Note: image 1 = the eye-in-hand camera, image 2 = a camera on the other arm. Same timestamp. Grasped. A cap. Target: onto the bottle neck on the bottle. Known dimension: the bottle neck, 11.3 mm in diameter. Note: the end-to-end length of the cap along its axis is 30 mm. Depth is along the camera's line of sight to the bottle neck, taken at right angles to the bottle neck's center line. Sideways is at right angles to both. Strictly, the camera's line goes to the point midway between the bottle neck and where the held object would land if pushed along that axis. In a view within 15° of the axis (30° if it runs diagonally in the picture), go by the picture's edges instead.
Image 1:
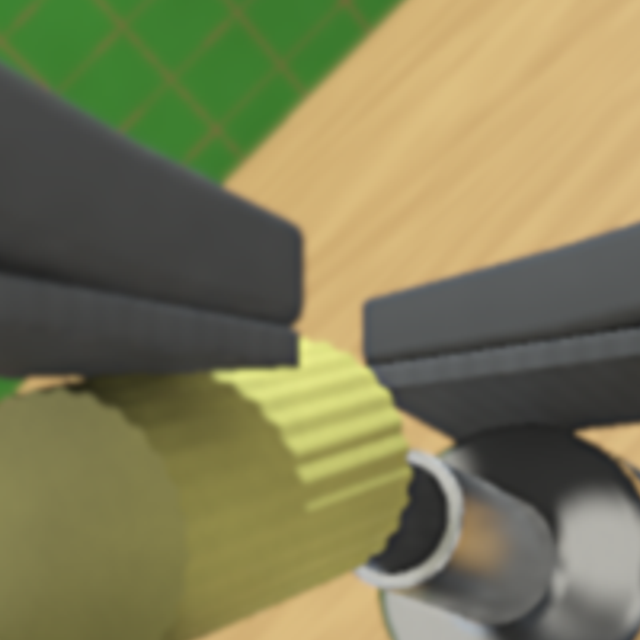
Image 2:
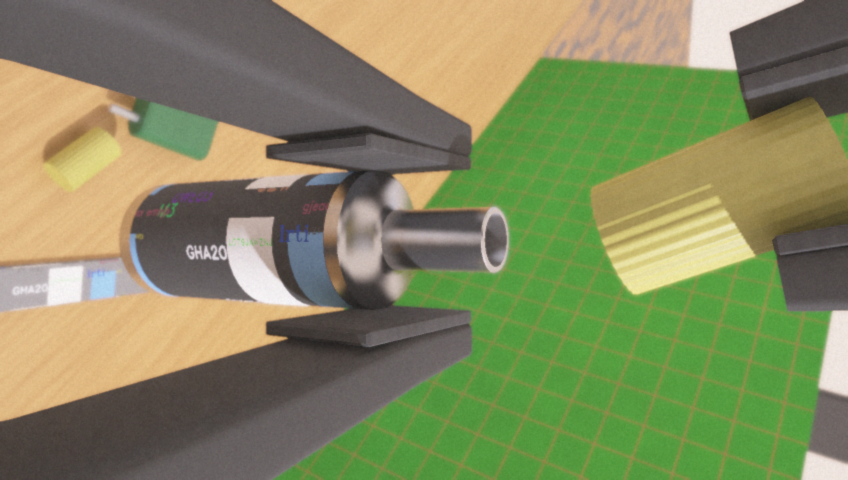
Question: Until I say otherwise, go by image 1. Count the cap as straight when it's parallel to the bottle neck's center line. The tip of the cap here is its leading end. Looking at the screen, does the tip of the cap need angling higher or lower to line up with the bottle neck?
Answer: Lower

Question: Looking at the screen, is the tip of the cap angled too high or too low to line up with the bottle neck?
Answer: Too high

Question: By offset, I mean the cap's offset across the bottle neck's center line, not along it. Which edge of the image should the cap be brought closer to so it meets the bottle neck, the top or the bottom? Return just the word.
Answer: bottom

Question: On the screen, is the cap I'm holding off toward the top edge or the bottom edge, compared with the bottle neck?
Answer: top

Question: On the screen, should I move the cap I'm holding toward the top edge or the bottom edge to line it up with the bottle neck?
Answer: bottom

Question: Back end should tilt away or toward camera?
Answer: away

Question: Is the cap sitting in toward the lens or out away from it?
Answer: in

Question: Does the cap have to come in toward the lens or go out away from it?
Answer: out
